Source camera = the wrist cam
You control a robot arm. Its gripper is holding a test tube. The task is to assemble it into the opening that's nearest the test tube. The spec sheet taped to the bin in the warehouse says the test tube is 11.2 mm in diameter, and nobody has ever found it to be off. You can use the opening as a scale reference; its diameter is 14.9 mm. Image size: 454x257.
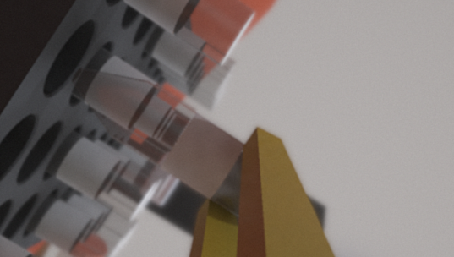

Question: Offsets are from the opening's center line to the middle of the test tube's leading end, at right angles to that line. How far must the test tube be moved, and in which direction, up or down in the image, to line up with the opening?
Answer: 1.8 mm up
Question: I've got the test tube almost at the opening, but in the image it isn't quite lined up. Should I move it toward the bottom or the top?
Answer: top
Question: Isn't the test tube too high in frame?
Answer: No
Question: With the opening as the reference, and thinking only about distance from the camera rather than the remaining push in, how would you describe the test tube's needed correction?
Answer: Further from the camera
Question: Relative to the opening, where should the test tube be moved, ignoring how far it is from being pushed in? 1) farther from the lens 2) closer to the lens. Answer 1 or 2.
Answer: 1
